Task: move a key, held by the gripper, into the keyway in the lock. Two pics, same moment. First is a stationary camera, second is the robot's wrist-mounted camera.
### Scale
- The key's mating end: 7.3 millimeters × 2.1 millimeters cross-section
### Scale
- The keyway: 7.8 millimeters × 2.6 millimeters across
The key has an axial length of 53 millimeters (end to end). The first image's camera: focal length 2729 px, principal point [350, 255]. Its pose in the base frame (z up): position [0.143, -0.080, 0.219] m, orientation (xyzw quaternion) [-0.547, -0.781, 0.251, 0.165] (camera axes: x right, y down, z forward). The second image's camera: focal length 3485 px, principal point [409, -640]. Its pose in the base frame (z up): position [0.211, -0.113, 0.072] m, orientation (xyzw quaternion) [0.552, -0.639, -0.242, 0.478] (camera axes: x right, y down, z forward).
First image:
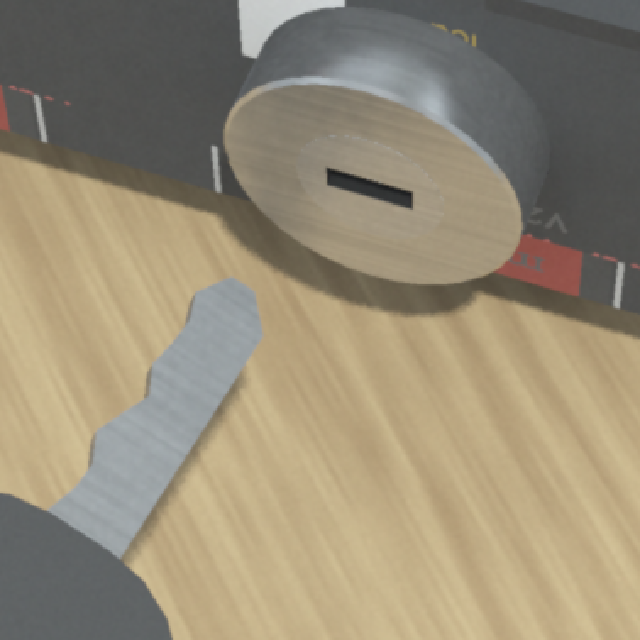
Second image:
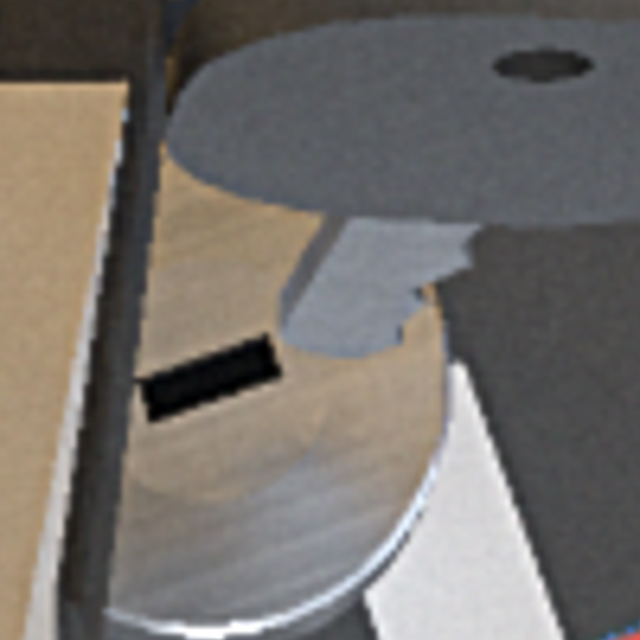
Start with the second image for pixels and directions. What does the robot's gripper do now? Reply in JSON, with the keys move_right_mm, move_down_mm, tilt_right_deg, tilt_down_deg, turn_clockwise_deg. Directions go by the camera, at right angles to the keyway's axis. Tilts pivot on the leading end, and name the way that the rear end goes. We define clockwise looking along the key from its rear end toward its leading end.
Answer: {"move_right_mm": -6.4, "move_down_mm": -1.0, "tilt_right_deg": -7, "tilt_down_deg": 2, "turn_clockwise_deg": -20}
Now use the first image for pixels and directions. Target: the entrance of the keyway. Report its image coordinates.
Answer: [369, 188]
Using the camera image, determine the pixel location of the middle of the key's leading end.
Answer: [239, 289]
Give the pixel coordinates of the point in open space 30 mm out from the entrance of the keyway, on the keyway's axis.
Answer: [239, 476]
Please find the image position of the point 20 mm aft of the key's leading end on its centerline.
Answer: [115, 478]
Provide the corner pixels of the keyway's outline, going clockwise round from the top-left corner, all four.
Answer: [326, 166], [413, 191], [413, 209], [327, 184]
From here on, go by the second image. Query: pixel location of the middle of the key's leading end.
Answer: [338, 336]
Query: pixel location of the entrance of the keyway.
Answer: [209, 378]
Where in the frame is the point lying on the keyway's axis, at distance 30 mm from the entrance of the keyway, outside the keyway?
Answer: [220, 241]
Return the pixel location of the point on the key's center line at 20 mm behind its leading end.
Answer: [411, 226]
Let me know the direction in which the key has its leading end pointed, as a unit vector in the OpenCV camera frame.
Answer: [-0.19, 0.49, 0.85]
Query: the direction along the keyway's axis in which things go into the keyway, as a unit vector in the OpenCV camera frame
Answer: [-0.07, 0.47, 0.88]
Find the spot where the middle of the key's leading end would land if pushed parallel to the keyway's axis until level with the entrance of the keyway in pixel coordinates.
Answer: [324, 399]
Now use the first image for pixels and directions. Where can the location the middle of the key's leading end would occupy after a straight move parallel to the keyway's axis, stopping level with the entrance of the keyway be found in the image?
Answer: [306, 147]
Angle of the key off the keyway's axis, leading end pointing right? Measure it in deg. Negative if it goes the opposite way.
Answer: 7.0
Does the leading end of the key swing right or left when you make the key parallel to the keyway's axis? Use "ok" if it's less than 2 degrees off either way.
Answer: Left
